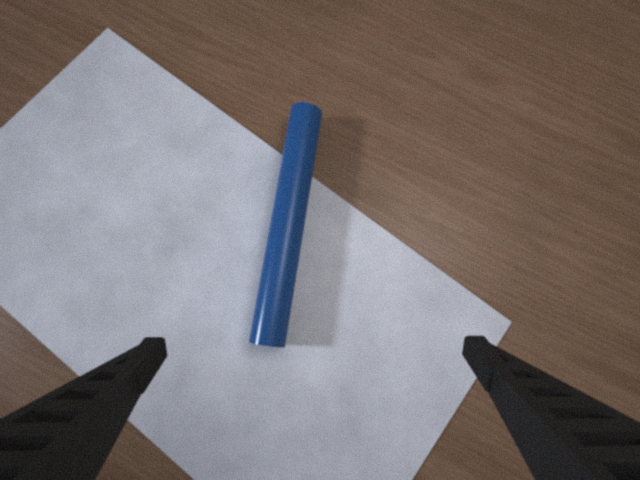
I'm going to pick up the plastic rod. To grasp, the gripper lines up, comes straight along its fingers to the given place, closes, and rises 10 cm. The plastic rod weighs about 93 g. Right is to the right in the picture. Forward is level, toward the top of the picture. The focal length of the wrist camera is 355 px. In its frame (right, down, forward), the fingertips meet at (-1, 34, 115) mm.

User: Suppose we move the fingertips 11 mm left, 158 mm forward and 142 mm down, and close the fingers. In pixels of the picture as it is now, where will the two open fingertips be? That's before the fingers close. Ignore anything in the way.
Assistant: (242, 128) and (361, 128)

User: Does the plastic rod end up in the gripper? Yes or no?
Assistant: Yes

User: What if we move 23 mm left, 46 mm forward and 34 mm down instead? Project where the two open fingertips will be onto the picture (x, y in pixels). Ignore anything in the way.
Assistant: (154, 232) and (370, 232)

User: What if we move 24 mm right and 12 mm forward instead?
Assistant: (241, 307) and (529, 306)
